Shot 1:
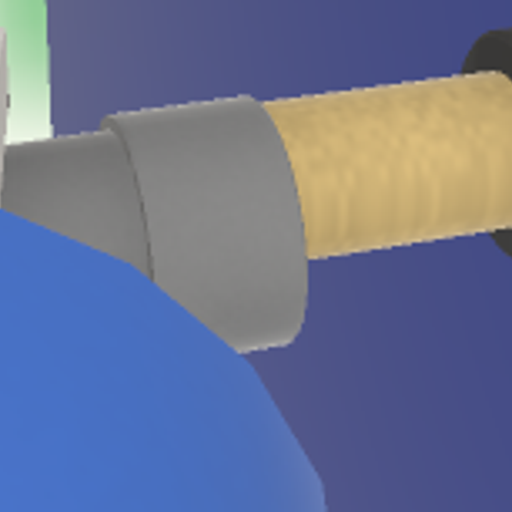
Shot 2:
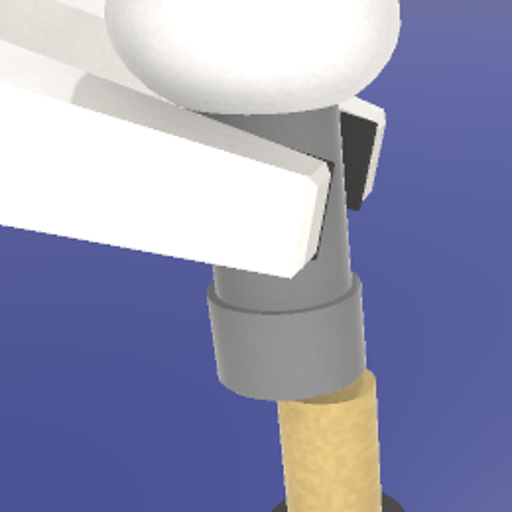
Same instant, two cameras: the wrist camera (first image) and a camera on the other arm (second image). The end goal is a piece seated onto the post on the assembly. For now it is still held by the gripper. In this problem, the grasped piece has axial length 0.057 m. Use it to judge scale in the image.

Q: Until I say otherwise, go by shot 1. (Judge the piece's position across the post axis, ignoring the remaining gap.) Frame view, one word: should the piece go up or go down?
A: up
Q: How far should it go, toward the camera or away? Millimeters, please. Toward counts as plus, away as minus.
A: -4.0 mm
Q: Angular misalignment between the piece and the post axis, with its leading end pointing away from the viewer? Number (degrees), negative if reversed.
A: 0.9
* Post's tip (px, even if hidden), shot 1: [265, 183]
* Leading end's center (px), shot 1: [266, 217]
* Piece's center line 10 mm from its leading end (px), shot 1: [154, 235]
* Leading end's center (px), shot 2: [293, 368]
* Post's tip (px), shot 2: [325, 382]
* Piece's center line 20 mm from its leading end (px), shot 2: [279, 235]
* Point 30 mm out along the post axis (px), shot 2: [311, 176]
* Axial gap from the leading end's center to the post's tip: 0.0015 m
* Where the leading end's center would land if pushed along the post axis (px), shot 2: [293, 378]
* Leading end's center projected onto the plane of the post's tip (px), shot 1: [282, 215]
